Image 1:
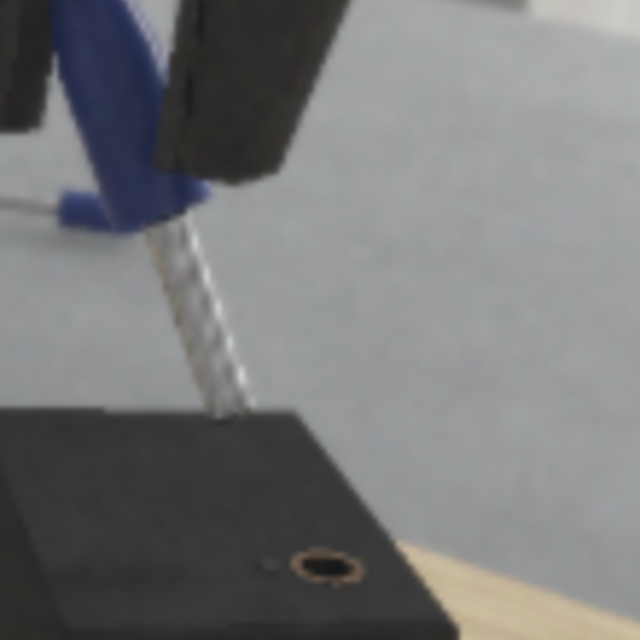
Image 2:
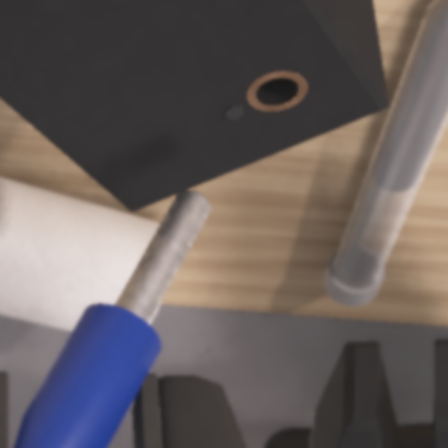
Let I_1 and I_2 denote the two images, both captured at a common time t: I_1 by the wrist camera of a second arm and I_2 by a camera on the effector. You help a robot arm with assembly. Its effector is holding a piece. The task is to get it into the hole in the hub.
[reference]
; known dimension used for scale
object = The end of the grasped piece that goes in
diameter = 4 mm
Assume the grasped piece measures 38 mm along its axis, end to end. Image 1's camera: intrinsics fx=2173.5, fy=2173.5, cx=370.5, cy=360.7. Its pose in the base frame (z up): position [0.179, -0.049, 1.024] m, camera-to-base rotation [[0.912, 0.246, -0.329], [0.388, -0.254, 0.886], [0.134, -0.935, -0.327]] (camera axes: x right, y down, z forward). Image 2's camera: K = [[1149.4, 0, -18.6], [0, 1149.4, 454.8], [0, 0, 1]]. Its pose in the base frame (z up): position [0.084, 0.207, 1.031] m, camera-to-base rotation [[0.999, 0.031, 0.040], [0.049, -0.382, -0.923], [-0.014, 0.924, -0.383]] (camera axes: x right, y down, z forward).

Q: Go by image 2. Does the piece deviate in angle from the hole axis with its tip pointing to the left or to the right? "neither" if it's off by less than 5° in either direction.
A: Right
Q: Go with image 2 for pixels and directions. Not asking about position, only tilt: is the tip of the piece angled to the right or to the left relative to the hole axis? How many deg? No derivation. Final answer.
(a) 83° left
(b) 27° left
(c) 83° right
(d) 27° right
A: d
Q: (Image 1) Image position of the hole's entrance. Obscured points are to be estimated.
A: [327, 567]
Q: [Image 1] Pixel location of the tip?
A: [233, 417]
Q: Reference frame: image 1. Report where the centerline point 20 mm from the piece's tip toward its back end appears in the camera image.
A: [154, 190]
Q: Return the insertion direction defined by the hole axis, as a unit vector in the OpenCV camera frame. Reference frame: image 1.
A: [-0.13, 0.94, 0.33]
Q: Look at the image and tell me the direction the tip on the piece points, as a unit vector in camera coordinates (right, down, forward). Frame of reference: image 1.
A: [0.31, 0.94, 0.16]
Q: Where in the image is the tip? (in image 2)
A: [195, 199]
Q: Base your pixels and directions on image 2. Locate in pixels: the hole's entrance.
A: [277, 91]
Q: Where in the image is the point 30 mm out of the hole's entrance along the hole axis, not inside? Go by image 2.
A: [303, 336]
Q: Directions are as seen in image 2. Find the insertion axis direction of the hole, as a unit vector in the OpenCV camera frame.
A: [0.01, -0.92, 0.38]
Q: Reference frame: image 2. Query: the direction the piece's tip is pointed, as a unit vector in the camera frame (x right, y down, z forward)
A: [0.48, -0.81, 0.33]
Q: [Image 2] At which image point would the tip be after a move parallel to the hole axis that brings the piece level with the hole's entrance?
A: [189, 106]
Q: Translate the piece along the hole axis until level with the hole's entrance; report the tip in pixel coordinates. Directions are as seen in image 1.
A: [217, 550]
